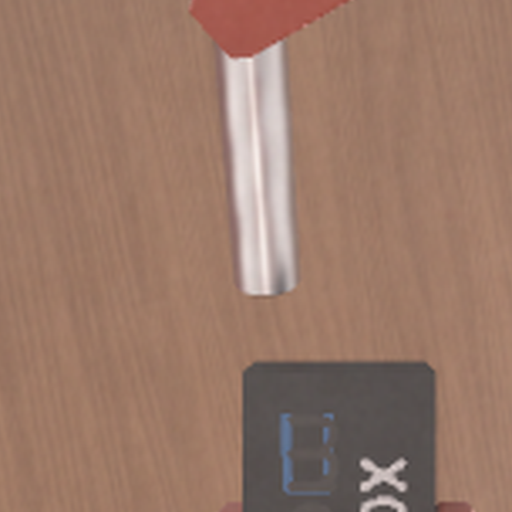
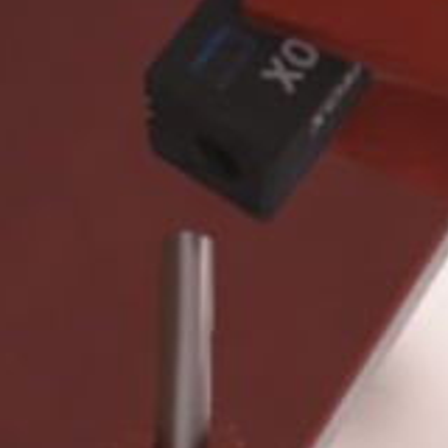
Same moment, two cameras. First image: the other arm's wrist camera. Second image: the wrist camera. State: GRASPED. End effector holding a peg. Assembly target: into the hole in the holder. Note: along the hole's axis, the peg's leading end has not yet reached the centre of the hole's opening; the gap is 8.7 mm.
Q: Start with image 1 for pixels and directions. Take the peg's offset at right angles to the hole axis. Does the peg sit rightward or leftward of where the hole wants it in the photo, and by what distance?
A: Leftward, 10 mm

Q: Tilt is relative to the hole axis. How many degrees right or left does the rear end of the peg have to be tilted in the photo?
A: 2° right.

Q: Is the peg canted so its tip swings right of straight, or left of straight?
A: Right

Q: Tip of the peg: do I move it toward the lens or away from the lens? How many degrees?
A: Toward the lens, 34°

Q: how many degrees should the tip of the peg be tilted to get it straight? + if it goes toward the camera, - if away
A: +34°

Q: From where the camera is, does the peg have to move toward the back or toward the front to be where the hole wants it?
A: back

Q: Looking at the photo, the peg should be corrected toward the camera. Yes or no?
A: No
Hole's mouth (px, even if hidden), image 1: (358,363)
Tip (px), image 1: (267,281)
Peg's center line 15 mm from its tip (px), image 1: (258,152)
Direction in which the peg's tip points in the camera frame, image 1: [-0.01, 0.79, 0.61]
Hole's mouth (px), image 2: (213,158)
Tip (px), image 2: (186,240)
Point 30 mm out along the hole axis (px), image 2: (83,327)
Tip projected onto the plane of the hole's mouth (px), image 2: (220,195)
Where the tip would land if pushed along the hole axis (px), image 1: (268,362)
